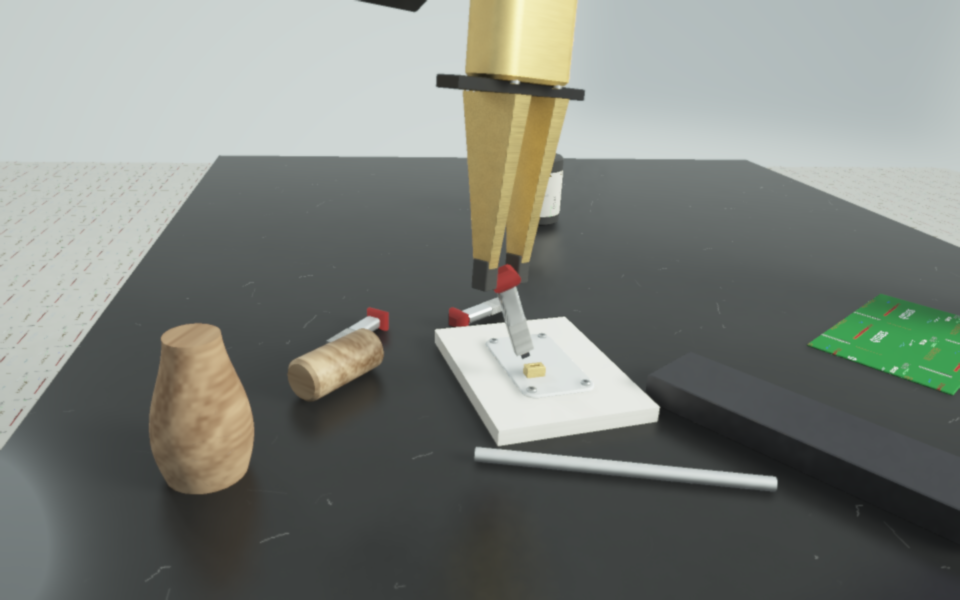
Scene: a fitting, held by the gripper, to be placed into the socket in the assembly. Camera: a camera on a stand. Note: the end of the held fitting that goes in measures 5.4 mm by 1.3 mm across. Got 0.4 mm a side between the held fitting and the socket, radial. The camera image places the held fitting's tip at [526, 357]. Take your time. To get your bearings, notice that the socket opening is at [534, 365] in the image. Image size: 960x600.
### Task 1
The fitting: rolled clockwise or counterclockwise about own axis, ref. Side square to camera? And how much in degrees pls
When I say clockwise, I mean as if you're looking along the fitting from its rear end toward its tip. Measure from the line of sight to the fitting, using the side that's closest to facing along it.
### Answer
Unclear from this view: somewhere between 7 deg clockwise and 41 deg counterclockwise. I'd look again from closer, or from another side.

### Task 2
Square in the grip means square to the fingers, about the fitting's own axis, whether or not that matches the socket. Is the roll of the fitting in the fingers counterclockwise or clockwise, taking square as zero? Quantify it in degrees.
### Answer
Can't tell exactly from this view: probably between 53 deg clockwise and 5 deg clockwise. I'd look again from closer, or from another side.

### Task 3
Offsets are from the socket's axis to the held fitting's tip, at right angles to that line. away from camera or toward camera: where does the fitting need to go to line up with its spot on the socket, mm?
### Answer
away from camera, 2 mm

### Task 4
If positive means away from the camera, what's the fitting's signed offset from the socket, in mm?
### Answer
-2 mm

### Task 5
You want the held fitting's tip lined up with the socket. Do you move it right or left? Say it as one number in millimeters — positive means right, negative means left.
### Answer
+5

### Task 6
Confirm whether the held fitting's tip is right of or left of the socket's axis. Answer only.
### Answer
Left

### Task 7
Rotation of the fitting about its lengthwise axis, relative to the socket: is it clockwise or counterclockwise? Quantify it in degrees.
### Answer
Unclear from this view: probably between 14 deg clockwise and 34 deg counterclockwise. I'd look again from closer, or from another side.
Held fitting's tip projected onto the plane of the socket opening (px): [525, 365]

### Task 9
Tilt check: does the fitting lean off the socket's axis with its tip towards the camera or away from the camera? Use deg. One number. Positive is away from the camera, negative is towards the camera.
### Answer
+13

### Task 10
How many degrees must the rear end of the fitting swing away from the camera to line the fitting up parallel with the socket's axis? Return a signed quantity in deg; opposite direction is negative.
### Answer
+13

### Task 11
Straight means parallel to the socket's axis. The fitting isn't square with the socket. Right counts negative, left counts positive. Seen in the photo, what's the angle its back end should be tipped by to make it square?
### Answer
-16°

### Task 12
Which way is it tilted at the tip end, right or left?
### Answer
right
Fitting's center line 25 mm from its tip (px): [515, 322]
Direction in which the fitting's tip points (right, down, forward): [0.26, 0.80, 0.54]
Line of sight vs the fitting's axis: 52 deg
